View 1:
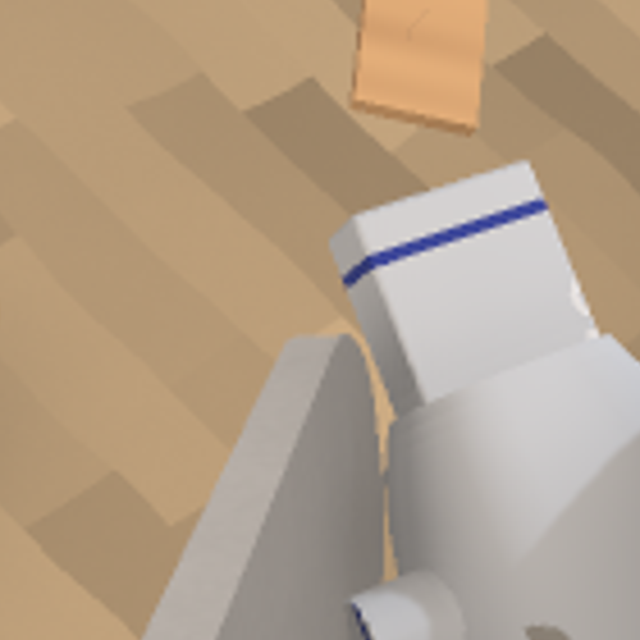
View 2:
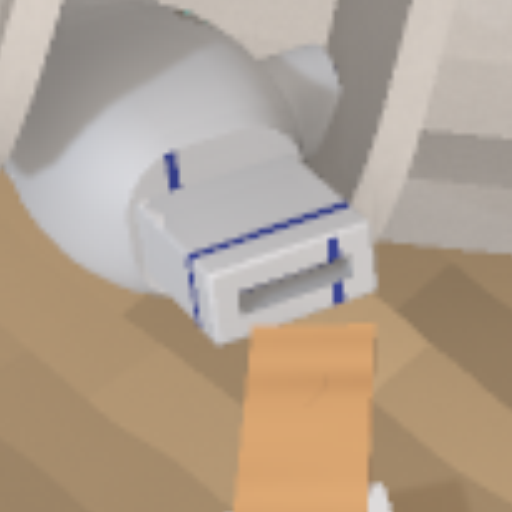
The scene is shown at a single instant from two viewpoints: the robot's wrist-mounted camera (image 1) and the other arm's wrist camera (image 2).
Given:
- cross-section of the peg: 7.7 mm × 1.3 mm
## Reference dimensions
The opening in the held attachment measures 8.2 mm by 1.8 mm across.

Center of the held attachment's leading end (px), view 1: (427, 198)
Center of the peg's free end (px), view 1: (413, 118)
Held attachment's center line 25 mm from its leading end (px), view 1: (584, 592)
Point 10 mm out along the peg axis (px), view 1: (398, 265)
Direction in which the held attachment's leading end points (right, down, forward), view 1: [-0.38, -0.92, 0.12]
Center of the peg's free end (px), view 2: (314, 332)
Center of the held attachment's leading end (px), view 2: (295, 284)
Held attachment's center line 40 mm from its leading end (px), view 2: (66, 66)
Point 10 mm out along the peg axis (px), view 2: (321, 230)
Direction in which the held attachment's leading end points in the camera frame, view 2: [0.49, 0.50, -0.71]
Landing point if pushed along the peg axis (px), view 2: (291, 337)
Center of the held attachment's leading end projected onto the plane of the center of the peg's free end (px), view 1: (434, 126)

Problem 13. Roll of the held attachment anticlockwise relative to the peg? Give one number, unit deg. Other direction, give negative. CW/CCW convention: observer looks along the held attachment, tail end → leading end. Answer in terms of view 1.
0.0

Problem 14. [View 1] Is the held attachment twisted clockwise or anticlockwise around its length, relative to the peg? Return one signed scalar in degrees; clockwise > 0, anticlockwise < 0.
0.0

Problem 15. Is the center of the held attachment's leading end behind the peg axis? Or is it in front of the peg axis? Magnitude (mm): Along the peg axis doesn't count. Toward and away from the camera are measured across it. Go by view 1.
Behind, 1 mm

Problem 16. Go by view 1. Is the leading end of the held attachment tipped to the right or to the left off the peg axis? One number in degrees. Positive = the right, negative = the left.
-26.6

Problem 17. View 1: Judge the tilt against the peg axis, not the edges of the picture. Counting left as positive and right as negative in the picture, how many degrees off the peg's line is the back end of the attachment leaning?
-26.6°

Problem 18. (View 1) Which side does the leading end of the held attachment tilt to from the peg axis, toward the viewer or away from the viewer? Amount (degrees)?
Toward, 18.7°

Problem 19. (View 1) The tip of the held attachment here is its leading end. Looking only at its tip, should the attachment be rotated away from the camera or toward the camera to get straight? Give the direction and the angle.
Away from the camera, 18.7°

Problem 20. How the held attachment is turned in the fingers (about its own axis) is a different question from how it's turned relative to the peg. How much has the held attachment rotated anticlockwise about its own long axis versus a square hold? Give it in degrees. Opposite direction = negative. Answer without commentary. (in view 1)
-29.4

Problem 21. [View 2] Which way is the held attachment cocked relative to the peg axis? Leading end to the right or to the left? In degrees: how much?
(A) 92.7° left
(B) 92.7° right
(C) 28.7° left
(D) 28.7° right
D

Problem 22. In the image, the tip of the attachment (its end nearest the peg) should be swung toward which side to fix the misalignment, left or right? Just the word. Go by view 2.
left
